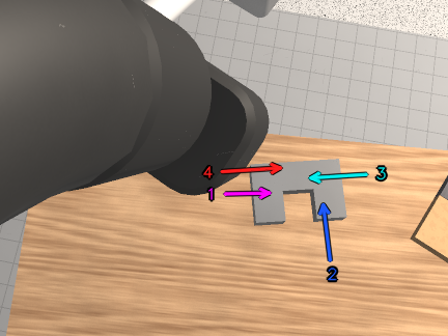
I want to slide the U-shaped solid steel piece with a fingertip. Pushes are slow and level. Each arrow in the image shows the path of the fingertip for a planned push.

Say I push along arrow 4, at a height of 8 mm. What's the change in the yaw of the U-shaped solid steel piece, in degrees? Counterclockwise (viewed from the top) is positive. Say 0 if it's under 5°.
-23

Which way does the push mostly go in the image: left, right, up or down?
right

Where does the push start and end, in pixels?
From (222, 171) to (280, 168)
